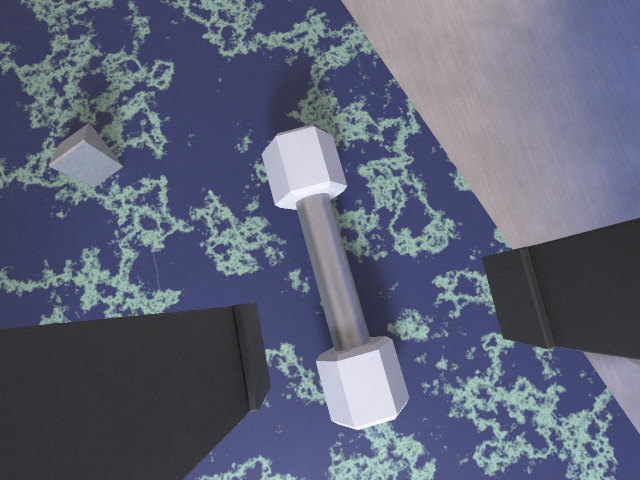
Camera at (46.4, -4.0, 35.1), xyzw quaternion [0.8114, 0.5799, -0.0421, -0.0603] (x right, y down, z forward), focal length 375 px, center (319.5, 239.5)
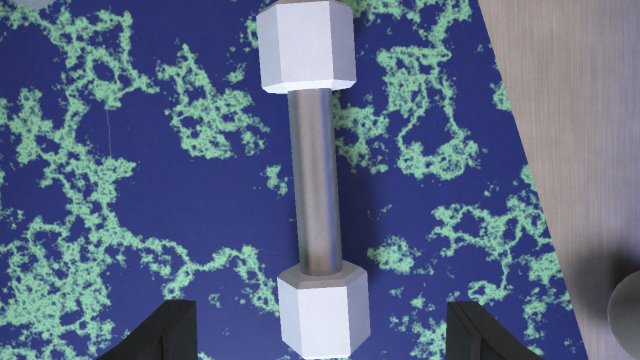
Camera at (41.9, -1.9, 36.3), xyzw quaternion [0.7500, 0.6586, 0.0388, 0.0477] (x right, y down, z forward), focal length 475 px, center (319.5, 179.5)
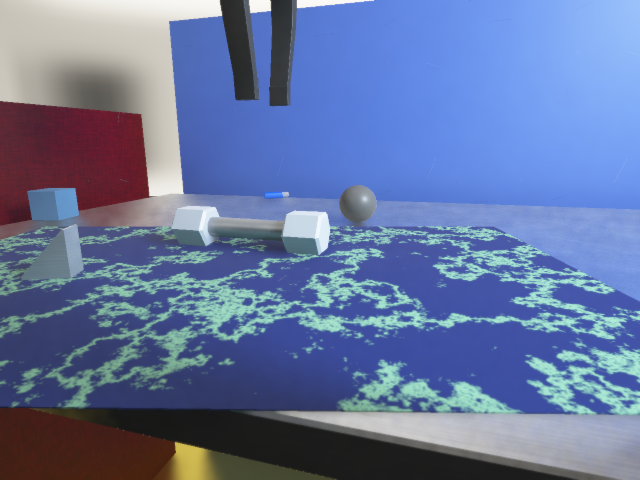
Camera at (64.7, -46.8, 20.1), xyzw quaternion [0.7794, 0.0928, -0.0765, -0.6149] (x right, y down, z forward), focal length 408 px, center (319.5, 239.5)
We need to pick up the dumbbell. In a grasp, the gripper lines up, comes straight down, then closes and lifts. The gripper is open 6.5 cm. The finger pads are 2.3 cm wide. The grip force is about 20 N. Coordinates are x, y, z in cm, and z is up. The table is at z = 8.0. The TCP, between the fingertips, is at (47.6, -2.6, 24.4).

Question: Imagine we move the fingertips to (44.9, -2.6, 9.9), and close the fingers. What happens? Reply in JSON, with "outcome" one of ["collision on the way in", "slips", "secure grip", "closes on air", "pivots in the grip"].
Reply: {"outcome": "secure grip"}
